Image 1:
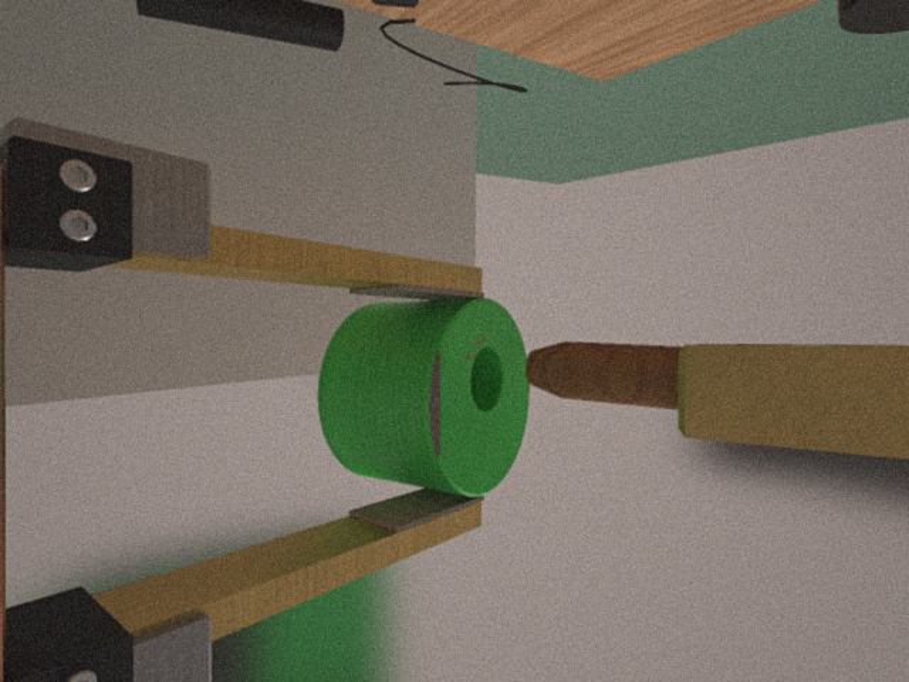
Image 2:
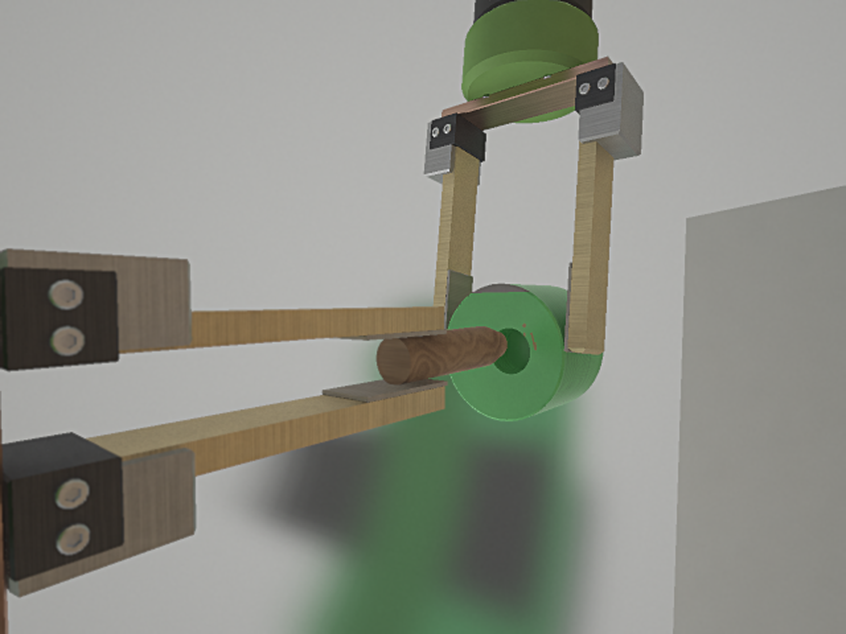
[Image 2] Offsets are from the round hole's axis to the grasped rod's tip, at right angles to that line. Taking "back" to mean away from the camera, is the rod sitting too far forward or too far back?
too far forward
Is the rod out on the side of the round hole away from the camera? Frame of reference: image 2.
No
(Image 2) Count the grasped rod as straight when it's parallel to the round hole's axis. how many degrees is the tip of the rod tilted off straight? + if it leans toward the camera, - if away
+2.4°
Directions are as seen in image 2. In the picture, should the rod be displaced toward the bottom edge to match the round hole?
Yes
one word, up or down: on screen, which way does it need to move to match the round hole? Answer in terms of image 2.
down
